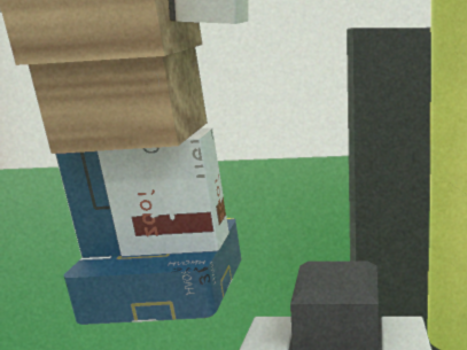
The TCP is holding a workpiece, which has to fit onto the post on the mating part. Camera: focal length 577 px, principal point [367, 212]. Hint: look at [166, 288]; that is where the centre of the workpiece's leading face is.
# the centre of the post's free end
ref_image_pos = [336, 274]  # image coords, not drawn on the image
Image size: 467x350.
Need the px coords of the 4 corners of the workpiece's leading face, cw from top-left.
[128, 264], [243, 257], [214, 318], [72, 326]
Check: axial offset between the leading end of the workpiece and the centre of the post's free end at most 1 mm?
Yes
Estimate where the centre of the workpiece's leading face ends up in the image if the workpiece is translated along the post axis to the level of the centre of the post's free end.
[167, 292]
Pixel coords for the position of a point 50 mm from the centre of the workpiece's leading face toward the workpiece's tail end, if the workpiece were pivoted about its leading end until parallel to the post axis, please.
[129, 15]
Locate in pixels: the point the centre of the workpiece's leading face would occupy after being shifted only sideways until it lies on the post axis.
[336, 270]
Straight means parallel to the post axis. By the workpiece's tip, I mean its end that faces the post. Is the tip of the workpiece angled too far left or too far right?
Too far right
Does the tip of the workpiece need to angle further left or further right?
Further left
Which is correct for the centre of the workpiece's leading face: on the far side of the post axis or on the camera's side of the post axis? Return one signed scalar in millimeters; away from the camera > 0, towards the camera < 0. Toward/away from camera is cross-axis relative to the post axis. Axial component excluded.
-1
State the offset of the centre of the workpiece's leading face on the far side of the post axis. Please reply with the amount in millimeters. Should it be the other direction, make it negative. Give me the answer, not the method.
-1
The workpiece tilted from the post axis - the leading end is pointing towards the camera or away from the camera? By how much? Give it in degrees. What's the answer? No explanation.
Towards, 1°
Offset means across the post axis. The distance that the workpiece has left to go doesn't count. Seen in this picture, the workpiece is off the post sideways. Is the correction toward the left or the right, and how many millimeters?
Toward the right, 33 mm
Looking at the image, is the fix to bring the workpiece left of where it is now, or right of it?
The fix is to bring it right.
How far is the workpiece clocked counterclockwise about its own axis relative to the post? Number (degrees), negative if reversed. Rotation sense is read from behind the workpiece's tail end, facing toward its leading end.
0
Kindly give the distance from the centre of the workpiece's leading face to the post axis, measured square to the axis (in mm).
33 mm
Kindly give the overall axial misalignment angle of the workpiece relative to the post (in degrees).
3°
